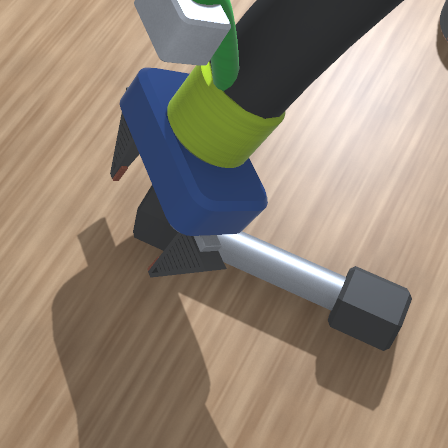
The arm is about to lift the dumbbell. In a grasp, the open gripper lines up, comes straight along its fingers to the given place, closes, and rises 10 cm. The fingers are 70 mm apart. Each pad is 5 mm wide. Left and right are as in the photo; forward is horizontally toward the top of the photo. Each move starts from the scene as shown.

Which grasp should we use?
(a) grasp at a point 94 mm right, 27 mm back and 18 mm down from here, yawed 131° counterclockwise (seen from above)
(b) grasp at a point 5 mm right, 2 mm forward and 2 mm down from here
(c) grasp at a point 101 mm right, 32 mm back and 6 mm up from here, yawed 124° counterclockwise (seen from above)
(a)

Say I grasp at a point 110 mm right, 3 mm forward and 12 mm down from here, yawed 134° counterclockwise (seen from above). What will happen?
A finger hits the dumbbell on the way in.

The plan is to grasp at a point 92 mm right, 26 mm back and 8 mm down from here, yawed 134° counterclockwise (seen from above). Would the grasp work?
Yes

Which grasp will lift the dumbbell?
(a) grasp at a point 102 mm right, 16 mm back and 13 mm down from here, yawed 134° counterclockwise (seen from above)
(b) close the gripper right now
(a)
